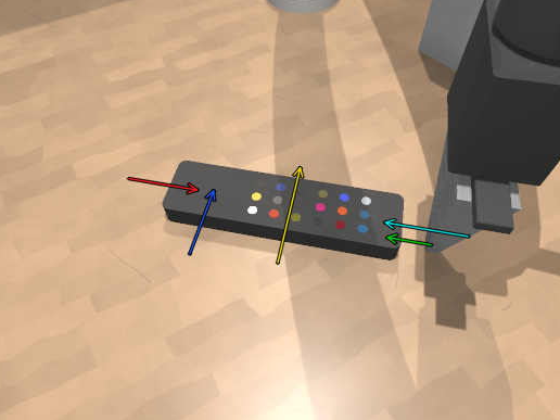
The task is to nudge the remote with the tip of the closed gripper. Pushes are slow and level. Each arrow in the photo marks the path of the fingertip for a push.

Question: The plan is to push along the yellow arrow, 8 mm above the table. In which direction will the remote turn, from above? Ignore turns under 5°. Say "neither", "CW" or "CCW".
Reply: CCW
